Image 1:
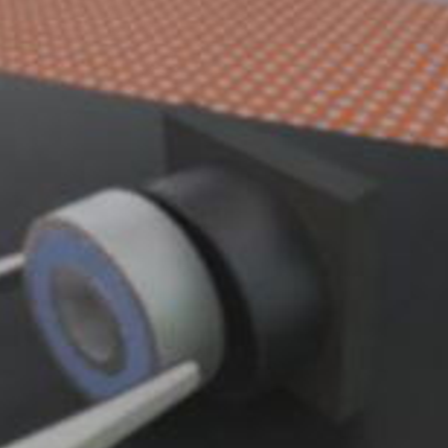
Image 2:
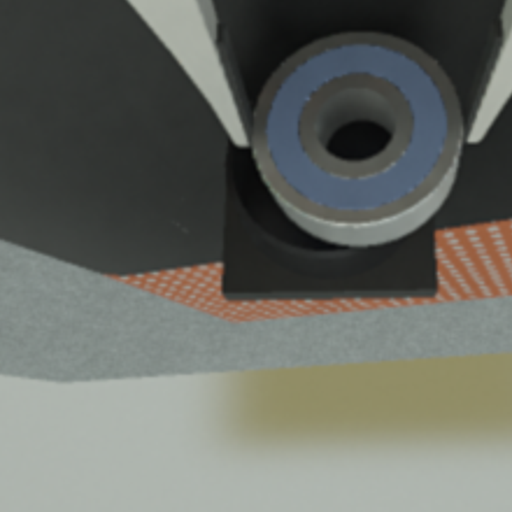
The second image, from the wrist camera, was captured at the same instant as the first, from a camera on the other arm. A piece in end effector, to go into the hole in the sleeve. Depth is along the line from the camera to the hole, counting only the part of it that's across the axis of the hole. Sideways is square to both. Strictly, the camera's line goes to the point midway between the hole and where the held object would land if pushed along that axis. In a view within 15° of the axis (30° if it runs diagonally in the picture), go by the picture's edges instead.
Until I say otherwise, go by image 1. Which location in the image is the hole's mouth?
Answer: (182, 302)

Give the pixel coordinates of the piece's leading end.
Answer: (144, 292)

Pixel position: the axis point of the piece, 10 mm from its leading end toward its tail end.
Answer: (102, 313)

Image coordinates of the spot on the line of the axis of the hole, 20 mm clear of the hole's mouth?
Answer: (89, 347)

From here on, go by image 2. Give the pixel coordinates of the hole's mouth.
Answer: (326, 161)

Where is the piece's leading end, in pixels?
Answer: (361, 153)

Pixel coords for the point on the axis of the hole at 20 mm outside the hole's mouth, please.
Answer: (322, 114)

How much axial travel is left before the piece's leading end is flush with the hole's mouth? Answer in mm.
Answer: 3.0 mm

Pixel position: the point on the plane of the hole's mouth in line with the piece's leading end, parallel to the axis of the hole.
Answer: (360, 159)

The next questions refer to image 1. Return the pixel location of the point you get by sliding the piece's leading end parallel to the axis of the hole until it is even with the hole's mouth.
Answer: (157, 286)

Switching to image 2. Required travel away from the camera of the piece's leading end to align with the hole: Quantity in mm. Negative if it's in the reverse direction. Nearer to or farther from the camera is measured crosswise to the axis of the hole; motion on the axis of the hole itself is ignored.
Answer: -0.3

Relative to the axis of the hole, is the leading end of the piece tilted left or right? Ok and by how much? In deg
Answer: 5° right

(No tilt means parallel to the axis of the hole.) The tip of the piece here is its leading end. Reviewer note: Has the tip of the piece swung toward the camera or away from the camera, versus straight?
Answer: The tip has swung 3° away from the camera.

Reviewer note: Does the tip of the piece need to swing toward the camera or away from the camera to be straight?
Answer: The tip needs to swing 3° toward the camera.
